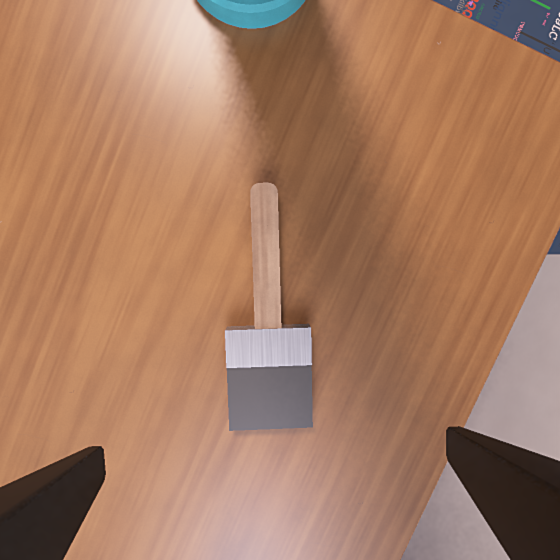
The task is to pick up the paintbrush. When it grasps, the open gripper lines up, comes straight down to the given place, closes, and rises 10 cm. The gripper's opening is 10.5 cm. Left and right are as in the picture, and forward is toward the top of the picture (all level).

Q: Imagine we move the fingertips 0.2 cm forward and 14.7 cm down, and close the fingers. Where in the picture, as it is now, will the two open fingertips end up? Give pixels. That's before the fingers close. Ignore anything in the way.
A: [196, 338] and [348, 331]

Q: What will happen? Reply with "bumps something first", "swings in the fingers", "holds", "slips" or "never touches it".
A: holds

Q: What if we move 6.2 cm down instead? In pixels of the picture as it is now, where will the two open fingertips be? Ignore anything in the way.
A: [161, 386] and [385, 375]

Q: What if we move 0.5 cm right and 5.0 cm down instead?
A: [165, 396] and [404, 384]

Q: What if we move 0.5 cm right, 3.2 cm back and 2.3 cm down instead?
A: [148, 507] and [426, 491]
